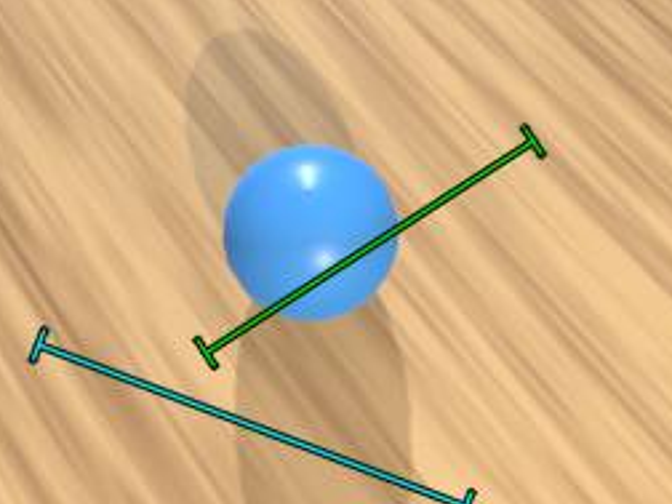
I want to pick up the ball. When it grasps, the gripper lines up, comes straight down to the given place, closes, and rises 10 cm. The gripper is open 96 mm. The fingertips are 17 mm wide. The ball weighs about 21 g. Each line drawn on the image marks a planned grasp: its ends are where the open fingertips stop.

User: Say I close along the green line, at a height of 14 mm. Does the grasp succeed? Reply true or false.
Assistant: true
